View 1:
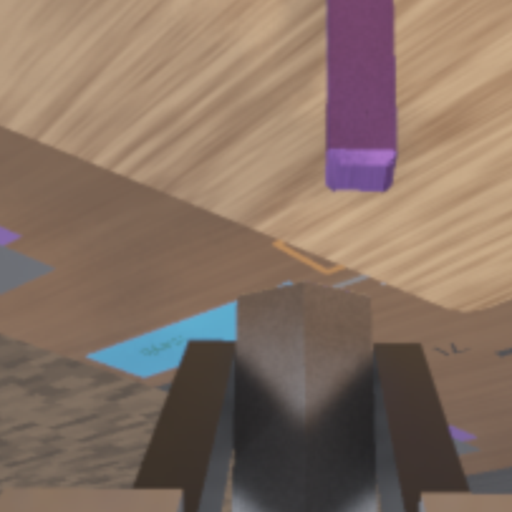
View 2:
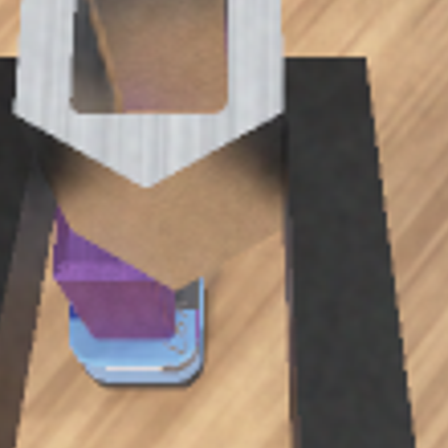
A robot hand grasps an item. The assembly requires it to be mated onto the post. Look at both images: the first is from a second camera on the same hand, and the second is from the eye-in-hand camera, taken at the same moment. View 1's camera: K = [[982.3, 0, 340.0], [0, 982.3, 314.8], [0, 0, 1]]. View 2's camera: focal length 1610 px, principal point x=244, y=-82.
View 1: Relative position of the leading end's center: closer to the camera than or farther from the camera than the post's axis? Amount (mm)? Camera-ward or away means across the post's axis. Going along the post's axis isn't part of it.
farther, 0.5 mm
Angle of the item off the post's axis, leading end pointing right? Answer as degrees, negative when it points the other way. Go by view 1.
-1
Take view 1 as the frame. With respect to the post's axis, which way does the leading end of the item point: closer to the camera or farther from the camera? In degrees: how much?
closer, 3°
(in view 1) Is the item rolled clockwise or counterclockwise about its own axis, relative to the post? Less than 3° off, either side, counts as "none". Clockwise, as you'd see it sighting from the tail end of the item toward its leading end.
none
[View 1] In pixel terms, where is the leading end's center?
x=303, y=309
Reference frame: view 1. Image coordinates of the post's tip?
x=360, y=178
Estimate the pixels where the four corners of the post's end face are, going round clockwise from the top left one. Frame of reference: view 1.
x=332, y=161, x=391, y=163, x=386, y=194, x=330, y=192
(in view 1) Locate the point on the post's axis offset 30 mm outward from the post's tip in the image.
x=361, y=329
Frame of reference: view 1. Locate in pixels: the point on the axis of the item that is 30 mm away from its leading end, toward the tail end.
x=304, y=482
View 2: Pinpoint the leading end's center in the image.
x=177, y=170
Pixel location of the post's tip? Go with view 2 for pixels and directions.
x=105, y=226
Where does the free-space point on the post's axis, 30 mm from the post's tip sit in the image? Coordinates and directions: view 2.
x=81, y=169
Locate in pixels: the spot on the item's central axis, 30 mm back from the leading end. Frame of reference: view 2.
x=158, y=77
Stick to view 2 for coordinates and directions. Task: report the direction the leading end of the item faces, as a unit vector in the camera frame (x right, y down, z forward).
[0.02, 0.42, 0.91]
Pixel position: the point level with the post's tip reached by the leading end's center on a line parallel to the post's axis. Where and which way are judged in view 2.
x=186, y=220
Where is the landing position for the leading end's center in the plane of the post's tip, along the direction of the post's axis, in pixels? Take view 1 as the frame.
x=306, y=179
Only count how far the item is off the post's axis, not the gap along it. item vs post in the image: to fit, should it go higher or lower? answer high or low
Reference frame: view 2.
low
